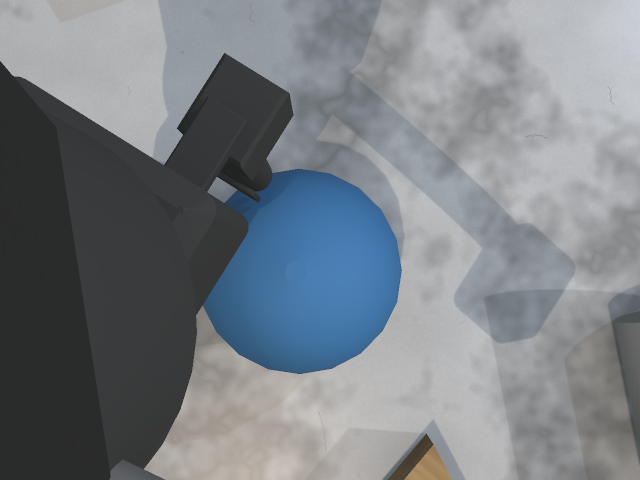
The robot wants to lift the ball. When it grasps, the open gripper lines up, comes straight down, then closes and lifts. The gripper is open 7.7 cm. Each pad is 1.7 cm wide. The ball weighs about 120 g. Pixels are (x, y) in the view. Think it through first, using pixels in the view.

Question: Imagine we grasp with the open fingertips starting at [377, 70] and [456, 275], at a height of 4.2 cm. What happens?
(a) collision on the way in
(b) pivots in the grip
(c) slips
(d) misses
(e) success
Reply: Way in: clear.
Between the pads: nothing. They close 0.7 cm to the side of it.
Answer: d
